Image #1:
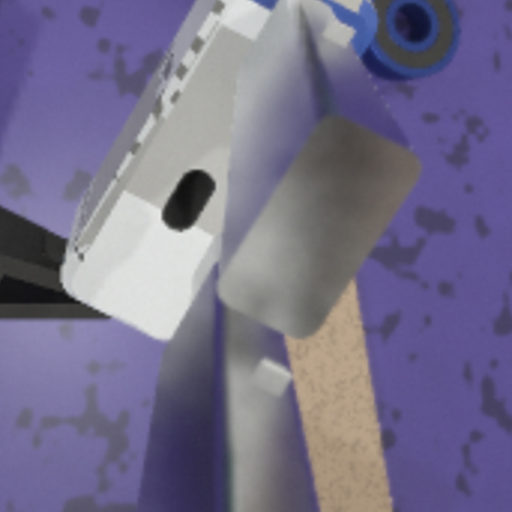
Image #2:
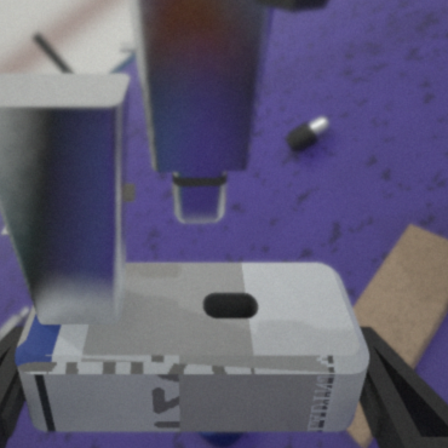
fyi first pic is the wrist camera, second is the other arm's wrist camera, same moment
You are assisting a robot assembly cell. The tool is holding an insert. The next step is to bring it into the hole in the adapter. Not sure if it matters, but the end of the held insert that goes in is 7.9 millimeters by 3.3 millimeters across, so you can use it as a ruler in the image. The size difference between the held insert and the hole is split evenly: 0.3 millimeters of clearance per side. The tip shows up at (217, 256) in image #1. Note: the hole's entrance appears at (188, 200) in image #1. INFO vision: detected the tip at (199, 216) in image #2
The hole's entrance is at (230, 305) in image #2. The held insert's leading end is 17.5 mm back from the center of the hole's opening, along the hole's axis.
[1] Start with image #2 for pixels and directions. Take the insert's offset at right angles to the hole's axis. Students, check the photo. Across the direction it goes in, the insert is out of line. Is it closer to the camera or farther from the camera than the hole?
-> Farther
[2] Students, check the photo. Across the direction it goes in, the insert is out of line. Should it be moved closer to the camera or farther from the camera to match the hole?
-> Closer
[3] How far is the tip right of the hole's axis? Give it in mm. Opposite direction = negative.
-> -5.3
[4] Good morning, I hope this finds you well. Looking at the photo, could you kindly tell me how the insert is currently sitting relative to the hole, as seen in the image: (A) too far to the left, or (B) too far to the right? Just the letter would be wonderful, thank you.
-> A
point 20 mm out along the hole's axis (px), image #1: (182, 304)
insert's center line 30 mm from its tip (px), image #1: (217, 493)
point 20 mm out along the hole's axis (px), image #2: (235, 209)
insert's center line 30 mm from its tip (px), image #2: (200, 23)
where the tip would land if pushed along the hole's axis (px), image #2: (198, 297)
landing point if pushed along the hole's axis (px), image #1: (217, 171)
